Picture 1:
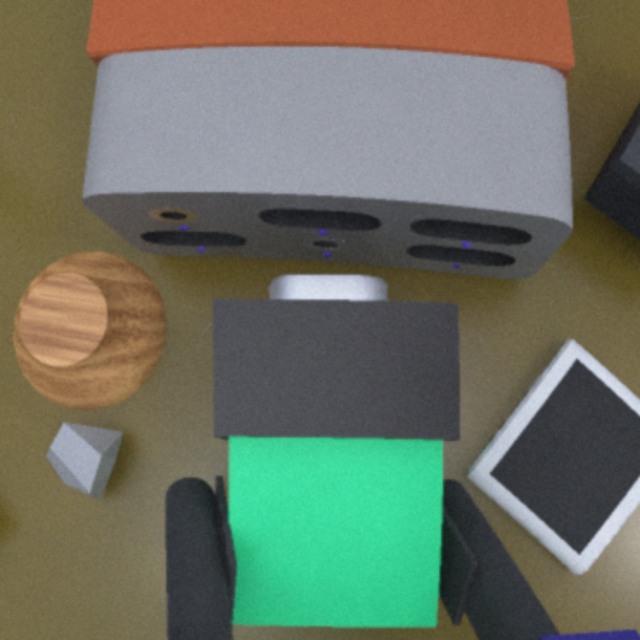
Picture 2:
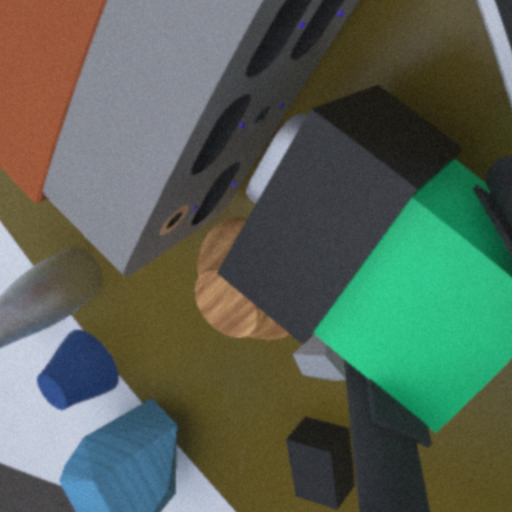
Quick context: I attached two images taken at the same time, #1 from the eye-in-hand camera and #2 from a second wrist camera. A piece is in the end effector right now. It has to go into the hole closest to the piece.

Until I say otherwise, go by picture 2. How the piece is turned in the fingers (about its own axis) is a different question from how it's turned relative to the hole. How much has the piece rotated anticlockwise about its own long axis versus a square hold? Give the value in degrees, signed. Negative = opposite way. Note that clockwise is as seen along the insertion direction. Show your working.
Across its tip, its midline runs from [252, 192] to [296, 115]
Square in the fingers, that would run from [248, 194] to [299, 114]
So it's rolled about 9° anticlockwise
=> 9
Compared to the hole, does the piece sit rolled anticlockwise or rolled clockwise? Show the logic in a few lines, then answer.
Across its tip, its midline runs from [252, 192] to [296, 115]
Matched to the hole, that would run from [255, 190] to [293, 116]
So it's rolled about 7° clockwise
=> clockwise
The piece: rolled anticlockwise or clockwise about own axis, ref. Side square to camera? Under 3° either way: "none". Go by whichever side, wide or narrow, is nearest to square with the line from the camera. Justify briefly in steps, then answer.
Across its tip, its midline runs from [252, 192] to [296, 115]
Square to the camera, that would run from [243, 194] to [304, 115]
So it's rolled about 28° anticlockwise
=> anticlockwise
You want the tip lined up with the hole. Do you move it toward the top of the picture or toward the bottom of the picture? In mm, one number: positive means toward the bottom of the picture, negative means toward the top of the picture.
5.7
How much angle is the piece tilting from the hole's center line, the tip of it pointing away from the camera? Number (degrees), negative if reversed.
3
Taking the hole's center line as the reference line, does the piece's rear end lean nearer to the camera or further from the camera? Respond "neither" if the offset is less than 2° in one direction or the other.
nearer
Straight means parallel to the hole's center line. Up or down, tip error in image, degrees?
Down 4°
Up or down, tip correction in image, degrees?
Up 4°
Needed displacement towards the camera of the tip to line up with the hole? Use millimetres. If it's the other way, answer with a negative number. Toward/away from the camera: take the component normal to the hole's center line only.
3.4
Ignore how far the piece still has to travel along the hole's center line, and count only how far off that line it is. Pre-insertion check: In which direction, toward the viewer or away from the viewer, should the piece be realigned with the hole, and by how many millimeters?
Toward the viewer, 3.4 mm
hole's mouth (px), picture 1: [319, 219]
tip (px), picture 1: [328, 281]
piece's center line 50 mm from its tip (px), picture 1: [330, 485]
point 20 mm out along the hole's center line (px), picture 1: [315, 299]
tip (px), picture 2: [273, 155]
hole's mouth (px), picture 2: [220, 135]
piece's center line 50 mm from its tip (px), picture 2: [419, 269]
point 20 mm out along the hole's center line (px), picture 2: [273, 183]
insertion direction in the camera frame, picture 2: [-0.73, -0.68, 0.08]
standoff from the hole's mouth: 13.9 mm
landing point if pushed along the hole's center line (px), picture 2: [237, 122]
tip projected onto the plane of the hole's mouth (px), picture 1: [331, 227]
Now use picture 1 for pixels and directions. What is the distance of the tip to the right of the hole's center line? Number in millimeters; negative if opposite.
2.9
